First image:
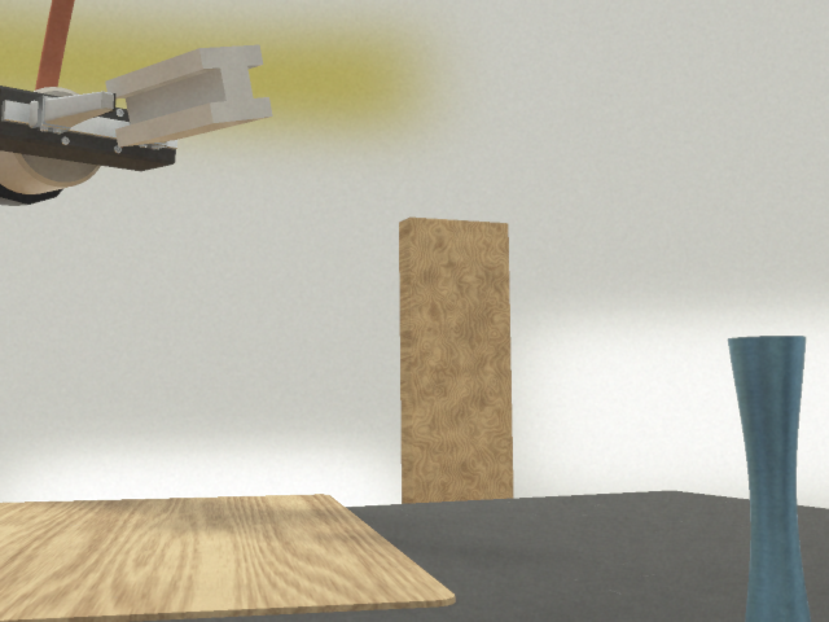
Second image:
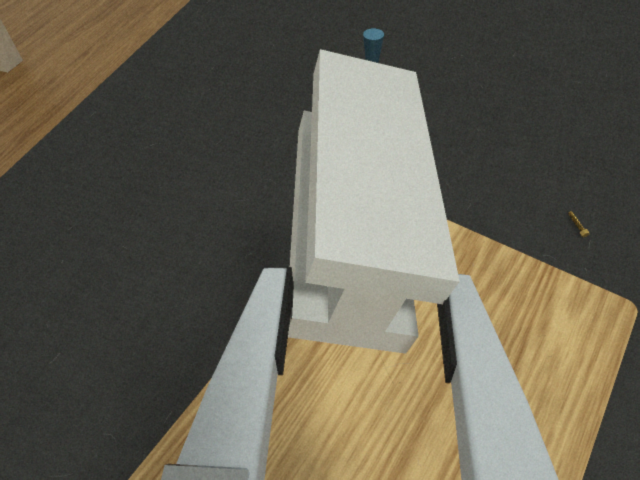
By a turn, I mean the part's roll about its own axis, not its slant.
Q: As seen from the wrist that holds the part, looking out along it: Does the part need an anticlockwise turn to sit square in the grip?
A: Yes

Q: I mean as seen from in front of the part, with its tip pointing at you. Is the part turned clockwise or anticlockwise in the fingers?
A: Anticlockwise

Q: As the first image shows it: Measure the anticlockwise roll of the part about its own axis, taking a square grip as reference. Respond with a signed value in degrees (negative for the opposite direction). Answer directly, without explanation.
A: 15.5

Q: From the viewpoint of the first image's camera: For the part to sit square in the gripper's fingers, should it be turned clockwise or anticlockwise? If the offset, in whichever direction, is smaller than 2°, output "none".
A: Clockwise

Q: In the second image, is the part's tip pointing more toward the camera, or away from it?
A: Away
